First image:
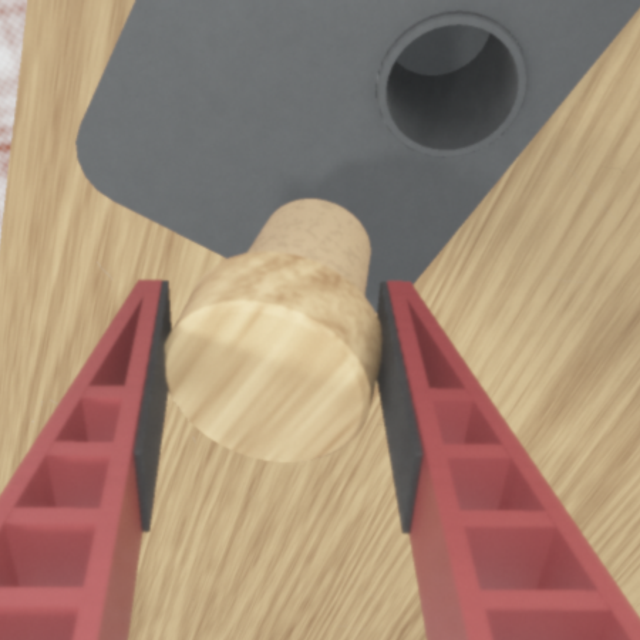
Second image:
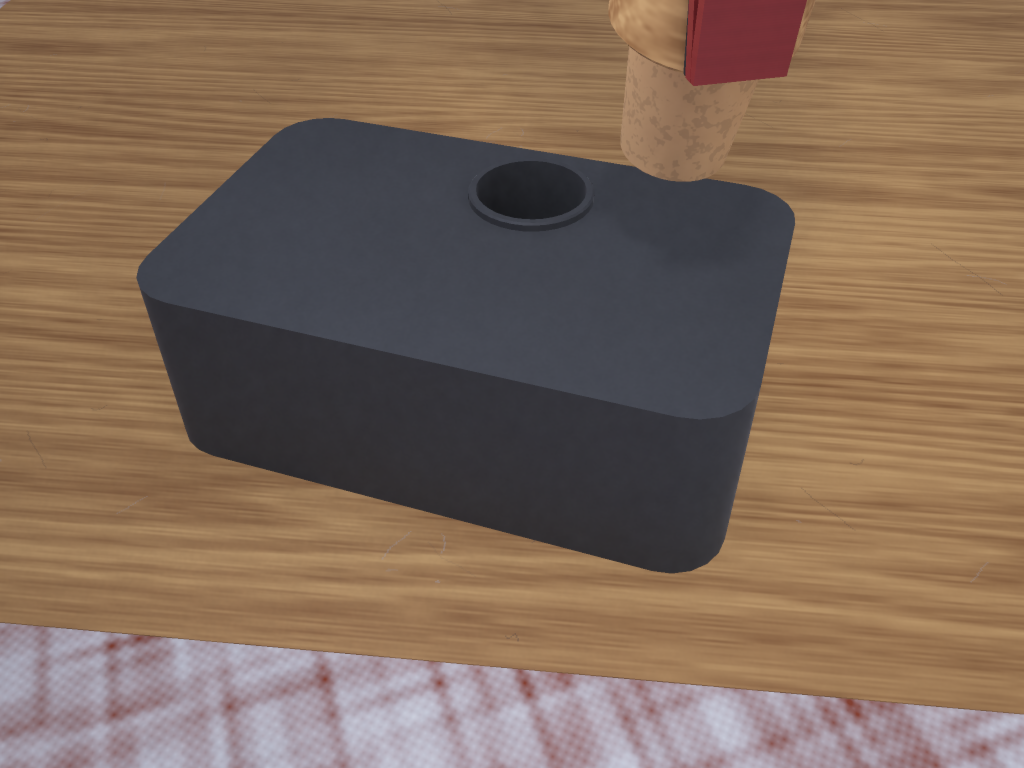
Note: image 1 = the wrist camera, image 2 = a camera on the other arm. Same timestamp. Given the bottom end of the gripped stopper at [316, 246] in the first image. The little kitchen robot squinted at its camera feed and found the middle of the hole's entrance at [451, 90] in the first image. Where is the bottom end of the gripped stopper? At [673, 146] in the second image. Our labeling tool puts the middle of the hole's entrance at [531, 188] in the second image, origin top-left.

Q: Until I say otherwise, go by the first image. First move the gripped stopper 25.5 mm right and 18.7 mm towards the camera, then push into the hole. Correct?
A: Not yet. Tilt the gripped stopper's rear end 10 deg right, pivoting on its tip. Then make that move, and slide it straight in.
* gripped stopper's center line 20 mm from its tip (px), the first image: [291, 314]
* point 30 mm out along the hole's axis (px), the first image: [467, 165]
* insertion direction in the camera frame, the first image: [0.09, -0.61, 0.79]
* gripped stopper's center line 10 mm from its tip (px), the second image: [684, 100]
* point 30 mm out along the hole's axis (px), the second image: [533, 51]
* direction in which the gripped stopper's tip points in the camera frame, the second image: [-0.07, 0.62, 0.78]
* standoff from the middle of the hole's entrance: 20.0 mm
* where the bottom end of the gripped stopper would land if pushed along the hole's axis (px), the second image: [661, 238]
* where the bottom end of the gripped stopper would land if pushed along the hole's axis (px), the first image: [319, 193]
